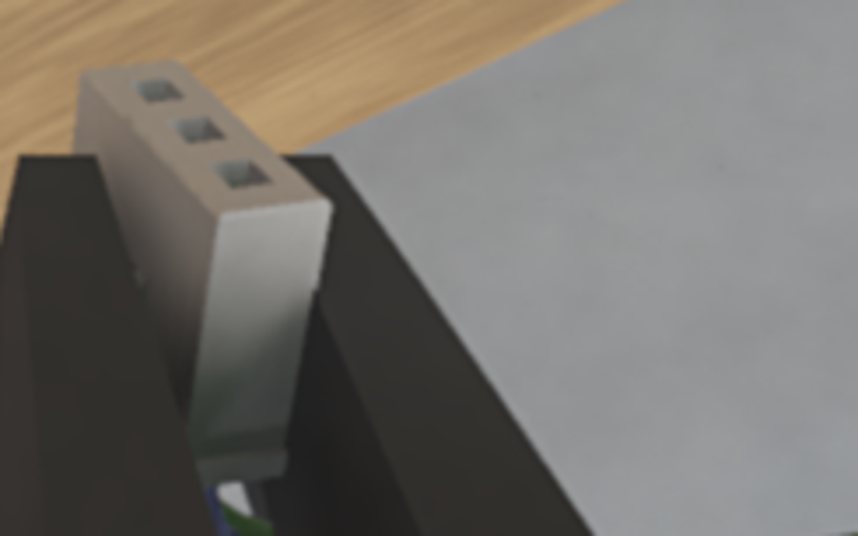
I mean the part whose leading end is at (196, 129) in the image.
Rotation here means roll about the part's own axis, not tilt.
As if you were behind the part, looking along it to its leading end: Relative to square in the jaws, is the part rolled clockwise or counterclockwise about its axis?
clockwise
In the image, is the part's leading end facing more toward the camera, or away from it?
toward
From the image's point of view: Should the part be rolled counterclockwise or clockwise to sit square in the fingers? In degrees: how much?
12° clockwise
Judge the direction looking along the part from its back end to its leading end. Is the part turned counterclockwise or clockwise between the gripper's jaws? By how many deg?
12° clockwise
